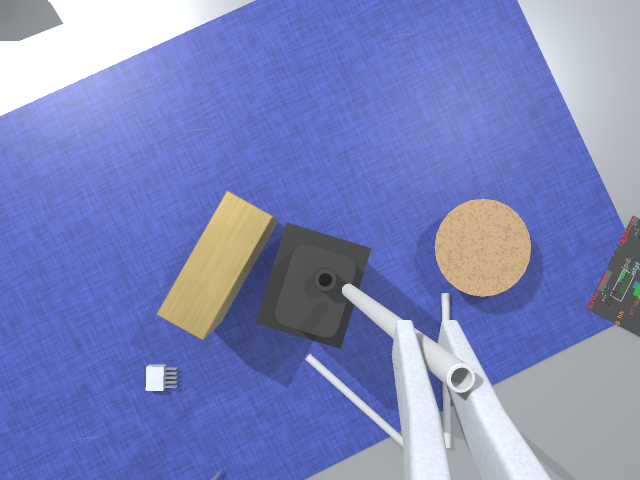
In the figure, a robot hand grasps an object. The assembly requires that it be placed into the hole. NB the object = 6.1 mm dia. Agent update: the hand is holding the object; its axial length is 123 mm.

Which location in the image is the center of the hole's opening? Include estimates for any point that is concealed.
[325, 280]
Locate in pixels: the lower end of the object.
[348, 290]
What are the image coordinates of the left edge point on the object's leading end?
[341, 290]
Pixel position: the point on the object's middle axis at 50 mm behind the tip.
[375, 311]
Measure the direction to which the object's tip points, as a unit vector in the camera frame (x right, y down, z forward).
[-0.13, -0.05, 0.99]
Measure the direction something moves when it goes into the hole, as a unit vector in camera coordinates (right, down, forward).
[-0.04, 0.01, 1.00]
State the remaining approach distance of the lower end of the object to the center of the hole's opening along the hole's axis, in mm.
Unclear when looking along the axis: probably 0 to 20 mm. A side view would settle it.
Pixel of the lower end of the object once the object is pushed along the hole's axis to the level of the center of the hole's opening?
[345, 288]
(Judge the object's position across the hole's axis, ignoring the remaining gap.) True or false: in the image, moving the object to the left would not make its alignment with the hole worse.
True
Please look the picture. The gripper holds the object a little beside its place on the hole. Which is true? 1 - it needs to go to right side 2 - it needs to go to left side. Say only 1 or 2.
2
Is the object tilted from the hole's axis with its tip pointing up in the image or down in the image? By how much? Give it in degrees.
up, 3 degrees
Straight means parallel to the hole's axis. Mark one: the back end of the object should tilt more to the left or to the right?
left
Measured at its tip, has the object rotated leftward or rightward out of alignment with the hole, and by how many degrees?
Leftward, 5°
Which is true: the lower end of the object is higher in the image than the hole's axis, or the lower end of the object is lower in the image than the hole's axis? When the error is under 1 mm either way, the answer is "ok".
lower
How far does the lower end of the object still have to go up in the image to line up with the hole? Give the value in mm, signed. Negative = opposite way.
3.8
